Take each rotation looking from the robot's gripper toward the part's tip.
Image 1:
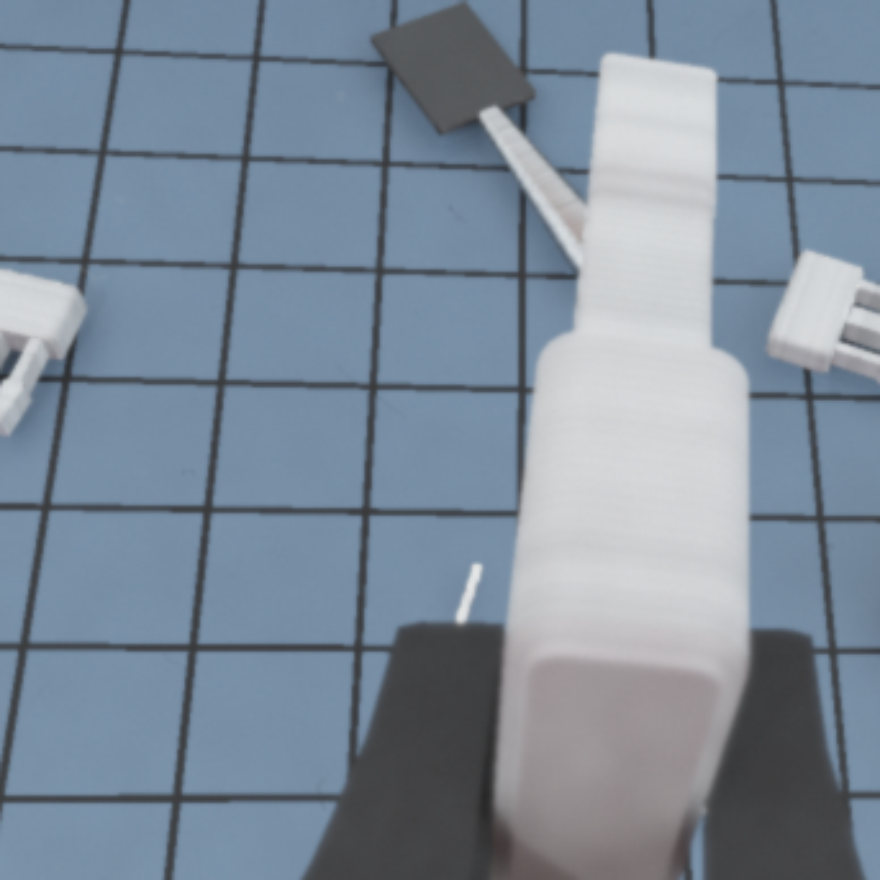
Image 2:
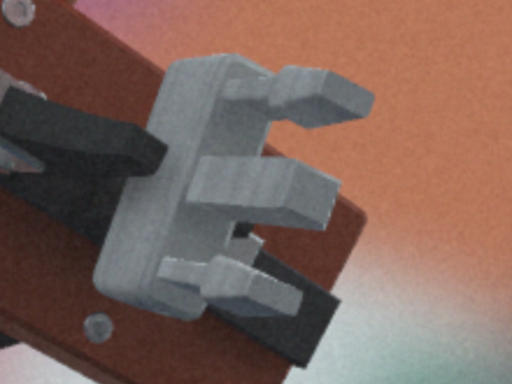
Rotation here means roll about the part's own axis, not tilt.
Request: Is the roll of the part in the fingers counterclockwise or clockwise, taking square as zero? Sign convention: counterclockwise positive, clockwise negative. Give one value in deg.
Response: -8.5
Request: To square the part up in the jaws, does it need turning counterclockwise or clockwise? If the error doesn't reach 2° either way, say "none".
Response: counterclockwise
